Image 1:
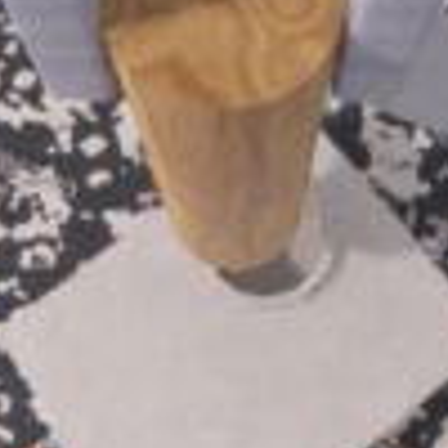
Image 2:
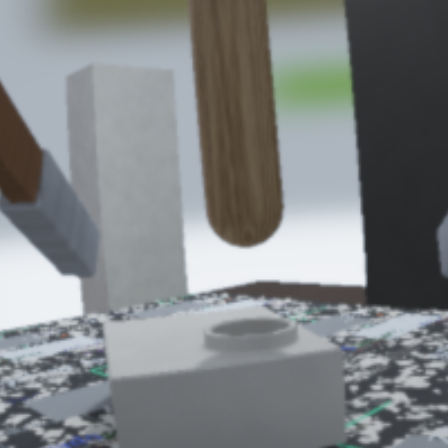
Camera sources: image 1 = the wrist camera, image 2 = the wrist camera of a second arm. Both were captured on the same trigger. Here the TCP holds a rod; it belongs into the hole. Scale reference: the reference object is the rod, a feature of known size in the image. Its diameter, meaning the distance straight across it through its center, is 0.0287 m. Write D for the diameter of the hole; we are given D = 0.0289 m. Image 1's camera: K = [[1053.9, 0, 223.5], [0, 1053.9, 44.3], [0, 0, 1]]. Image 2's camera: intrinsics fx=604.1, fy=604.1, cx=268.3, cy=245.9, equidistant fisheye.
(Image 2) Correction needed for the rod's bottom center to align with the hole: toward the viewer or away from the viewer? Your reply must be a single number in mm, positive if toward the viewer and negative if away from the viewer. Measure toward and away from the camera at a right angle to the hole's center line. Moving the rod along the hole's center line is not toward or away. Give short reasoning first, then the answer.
Bottom at [248, 247], hole at [250, 325]
Gap along the axis ≈ 28.2 mm
Pushed straight in, it lands at [253, 322]
Its miss has a component of 2.7 px away from the viewer
Scale that way ≈ 0.55 px/mm
Offset = 2.7 / 0.55 = 4.9 mm
=> 4.9

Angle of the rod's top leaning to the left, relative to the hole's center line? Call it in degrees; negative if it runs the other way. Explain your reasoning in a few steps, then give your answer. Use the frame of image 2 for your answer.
Bottom at [248, 247]
50 mm back along its center line: [236, 111]
If it were straight, that would be at [238, 111]
The difference has a component of 2.6 px to the left
At about 2.74 px/mm, that's 2.6 / 2.74 = 0.9 mm
Its top leans asin(0.9 / 50) = 1° that way, so its bottom points to the right
=> 1

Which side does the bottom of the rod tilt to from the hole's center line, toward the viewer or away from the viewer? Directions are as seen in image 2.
Away
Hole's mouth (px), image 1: [265, 236]
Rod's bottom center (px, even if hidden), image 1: [235, 215]
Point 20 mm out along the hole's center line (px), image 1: [261, 219]
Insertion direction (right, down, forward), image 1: [0.09, 0.36, 0.93]
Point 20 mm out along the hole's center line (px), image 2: [246, 271]
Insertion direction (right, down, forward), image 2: [0.07, 0.99, 0.08]
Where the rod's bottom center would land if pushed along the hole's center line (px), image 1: [244, 239]
